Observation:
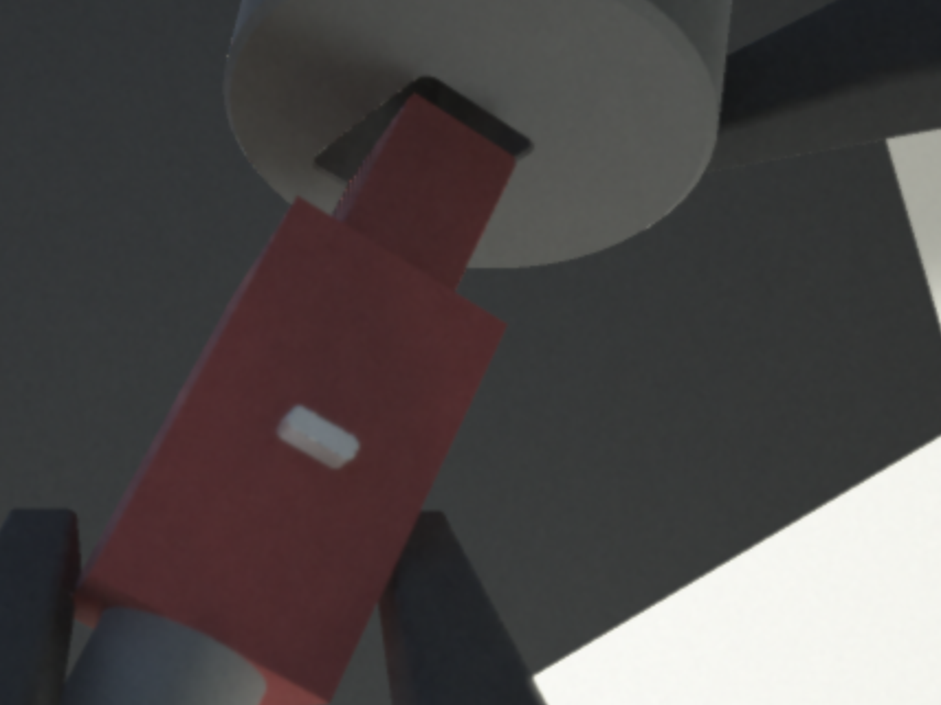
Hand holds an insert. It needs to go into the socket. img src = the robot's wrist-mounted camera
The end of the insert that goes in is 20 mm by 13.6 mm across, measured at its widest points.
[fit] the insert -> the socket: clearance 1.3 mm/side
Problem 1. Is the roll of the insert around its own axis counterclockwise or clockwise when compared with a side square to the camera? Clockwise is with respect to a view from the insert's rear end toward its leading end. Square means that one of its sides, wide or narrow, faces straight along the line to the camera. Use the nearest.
Clockwise
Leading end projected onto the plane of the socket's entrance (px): x=435, y=143
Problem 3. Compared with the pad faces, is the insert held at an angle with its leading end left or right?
Right
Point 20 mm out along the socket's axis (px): x=388, y=304
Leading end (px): x=430, y=168
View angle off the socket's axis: 54°
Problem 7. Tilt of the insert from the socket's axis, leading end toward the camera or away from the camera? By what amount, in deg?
Away, 1°
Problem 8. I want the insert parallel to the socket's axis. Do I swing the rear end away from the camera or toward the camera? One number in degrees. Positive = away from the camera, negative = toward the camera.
+1
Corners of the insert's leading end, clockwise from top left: x=414, y=93, x=515, y=158, x=444, y=232, x=354, y=177
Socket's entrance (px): x=417, y=155
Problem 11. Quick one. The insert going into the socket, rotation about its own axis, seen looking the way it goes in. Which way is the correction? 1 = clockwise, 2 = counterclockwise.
1
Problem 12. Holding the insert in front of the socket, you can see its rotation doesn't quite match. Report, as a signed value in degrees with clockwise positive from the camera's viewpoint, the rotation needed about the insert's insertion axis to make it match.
+15 degrees
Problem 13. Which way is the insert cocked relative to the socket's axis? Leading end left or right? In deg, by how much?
Right, 14°
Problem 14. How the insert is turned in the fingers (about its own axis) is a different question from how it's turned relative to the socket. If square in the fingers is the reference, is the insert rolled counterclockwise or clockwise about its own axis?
Clockwise
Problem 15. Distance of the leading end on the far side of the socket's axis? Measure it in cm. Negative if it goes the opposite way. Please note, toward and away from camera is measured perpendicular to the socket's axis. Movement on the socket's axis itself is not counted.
-0.28
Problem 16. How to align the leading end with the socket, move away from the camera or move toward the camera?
Away
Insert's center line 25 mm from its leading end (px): x=339, y=344
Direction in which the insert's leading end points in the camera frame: [0.43, -0.86, 0.27]
